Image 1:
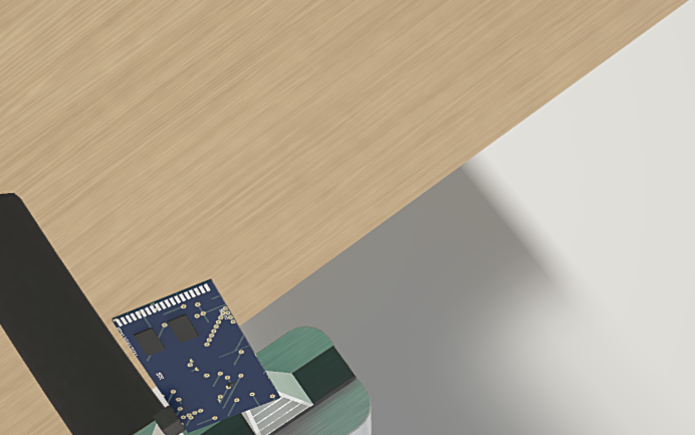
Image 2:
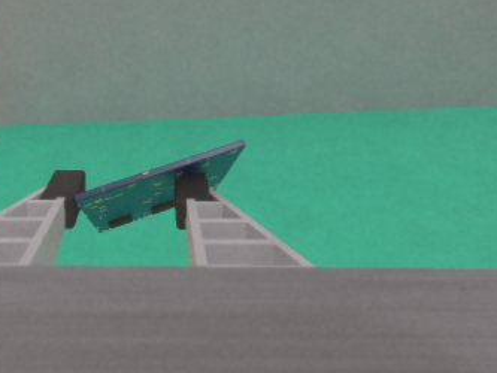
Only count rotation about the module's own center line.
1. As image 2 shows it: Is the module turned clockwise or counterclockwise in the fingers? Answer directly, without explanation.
Counterclockwise
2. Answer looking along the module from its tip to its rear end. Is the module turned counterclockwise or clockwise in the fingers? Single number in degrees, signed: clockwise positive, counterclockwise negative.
19
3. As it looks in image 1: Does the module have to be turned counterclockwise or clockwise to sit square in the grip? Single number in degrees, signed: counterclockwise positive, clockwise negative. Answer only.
19
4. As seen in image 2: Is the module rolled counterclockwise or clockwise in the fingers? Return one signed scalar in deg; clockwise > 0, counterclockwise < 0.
-19
